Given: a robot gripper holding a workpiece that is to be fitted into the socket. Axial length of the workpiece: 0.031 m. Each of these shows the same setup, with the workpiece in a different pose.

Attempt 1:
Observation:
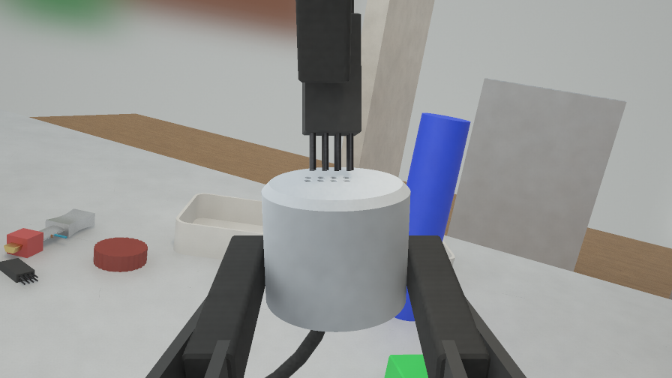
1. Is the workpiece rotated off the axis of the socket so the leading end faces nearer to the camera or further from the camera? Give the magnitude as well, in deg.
Nearer, 16°
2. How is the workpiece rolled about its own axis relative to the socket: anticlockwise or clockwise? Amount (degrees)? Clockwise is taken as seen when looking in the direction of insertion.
Anticlockwise, 10°
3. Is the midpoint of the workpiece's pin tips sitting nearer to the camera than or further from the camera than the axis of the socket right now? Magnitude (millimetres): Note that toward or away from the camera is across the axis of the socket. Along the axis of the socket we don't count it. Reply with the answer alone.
Further, 1.7 mm
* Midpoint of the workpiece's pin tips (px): (331, 170)

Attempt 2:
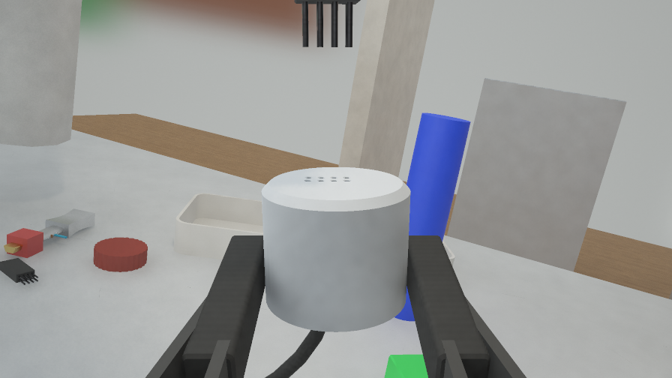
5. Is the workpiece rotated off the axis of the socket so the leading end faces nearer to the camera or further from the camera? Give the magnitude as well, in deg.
0°
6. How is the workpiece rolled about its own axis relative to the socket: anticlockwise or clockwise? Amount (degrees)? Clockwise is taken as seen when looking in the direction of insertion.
Anticlockwise, 5°
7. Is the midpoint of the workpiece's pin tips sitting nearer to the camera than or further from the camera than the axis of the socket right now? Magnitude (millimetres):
Nearer, 4.4 mm
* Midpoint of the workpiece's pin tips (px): (327, 47)

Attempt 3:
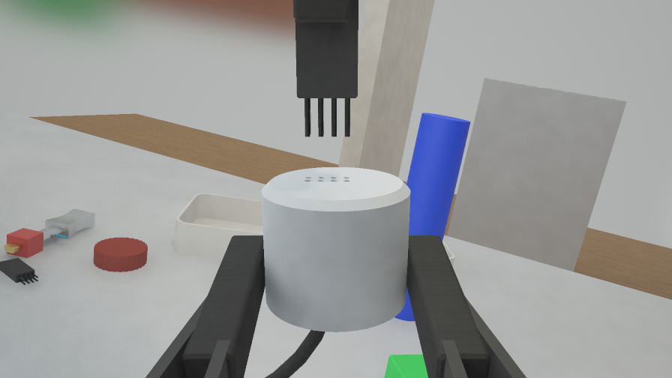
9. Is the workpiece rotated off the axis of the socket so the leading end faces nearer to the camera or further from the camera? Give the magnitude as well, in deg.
0°
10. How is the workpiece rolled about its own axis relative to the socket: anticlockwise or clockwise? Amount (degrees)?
0°
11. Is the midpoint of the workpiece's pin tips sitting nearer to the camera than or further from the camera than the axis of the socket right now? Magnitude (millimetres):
0.0 mm
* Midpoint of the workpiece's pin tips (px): (327, 135)

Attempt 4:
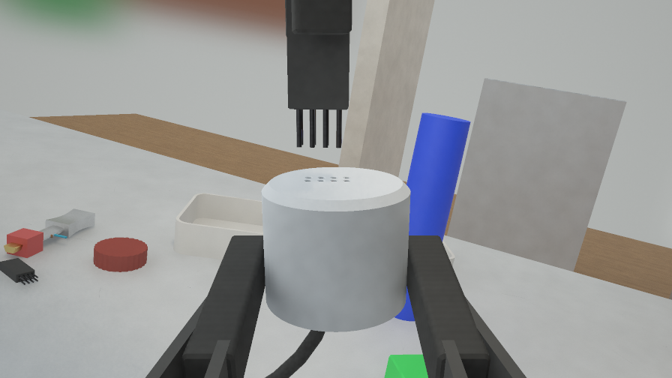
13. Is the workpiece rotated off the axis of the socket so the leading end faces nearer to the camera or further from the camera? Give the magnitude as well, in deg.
0°
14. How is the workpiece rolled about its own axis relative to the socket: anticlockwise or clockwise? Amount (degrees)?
Clockwise, 3°
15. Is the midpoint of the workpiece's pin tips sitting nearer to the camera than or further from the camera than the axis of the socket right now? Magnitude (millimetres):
Further, 0.1 mm
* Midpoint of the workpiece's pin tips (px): (319, 146)

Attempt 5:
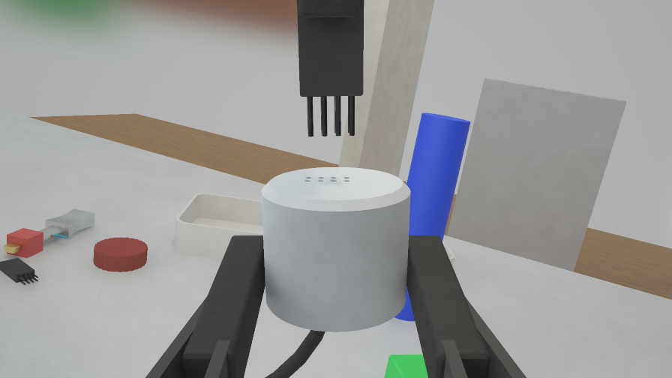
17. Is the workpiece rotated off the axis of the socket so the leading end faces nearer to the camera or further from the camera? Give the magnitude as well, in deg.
Further, 3°
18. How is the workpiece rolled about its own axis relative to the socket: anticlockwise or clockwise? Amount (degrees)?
Anticlockwise, 5°
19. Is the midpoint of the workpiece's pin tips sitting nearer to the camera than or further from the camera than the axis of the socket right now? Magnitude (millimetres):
Nearer, 3.3 mm
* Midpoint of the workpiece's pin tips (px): (331, 134)
